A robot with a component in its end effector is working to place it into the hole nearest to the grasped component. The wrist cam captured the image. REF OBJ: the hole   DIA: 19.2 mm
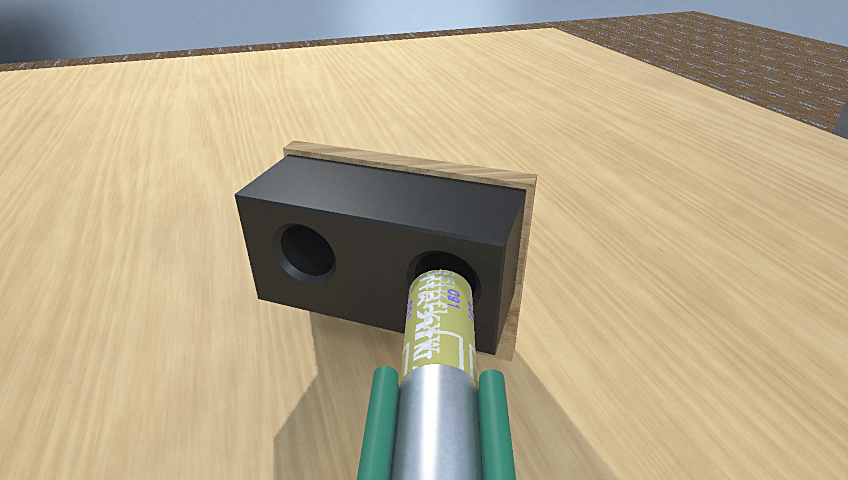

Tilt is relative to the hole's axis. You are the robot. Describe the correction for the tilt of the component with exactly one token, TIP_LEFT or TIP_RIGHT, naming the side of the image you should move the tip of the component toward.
TIP_RIGHT
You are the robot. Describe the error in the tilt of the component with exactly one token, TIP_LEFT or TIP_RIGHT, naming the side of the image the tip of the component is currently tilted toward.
TIP_LEFT
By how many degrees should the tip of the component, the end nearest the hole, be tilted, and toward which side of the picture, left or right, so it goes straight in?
15° to the right
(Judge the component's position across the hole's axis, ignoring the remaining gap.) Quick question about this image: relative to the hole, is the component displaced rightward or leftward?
It's displaced rightward.
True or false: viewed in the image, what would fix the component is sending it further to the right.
False
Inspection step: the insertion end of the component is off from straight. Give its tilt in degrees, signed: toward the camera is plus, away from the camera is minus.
-6°
